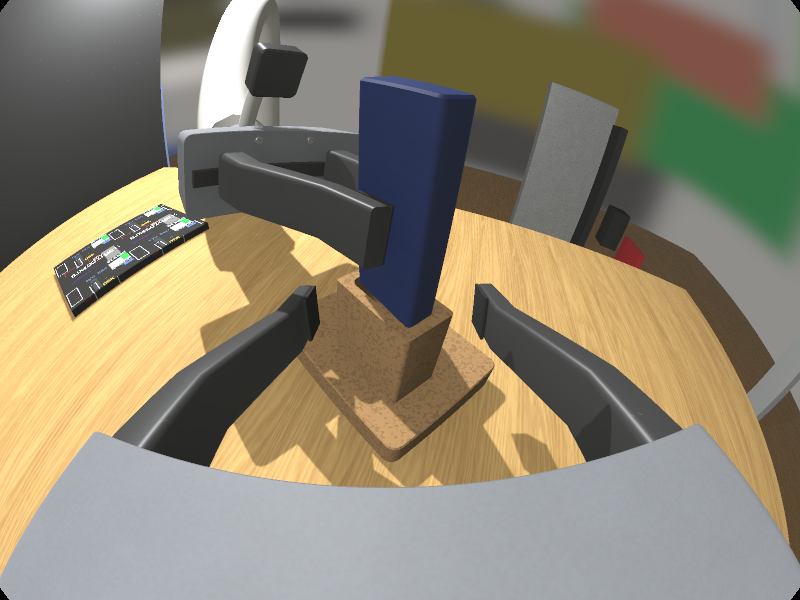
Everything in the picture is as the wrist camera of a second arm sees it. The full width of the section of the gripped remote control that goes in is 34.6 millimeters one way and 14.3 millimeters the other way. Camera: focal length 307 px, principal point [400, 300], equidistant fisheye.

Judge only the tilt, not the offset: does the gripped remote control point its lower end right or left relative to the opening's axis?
right

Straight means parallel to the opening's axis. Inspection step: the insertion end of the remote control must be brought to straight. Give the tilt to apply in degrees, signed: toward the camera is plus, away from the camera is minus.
8°

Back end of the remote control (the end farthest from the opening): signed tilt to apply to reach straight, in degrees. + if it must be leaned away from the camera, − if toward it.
8°

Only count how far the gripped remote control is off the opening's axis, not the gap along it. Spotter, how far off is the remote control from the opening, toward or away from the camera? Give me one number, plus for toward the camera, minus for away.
+6.2 mm

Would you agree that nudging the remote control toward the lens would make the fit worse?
Yes

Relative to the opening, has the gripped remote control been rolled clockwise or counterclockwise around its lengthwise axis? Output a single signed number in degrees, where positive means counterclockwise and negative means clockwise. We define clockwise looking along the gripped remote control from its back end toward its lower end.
-2
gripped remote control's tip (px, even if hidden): [394, 297]
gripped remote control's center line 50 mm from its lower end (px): [403, 193]
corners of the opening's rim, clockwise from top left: [350, 280], [381, 267], [439, 311], [408, 329]
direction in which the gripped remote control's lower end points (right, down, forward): [-0.07, 0.67, 0.74]
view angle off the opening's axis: 51°
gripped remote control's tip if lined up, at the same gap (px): [394, 288]
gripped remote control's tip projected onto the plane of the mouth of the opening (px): [393, 304]
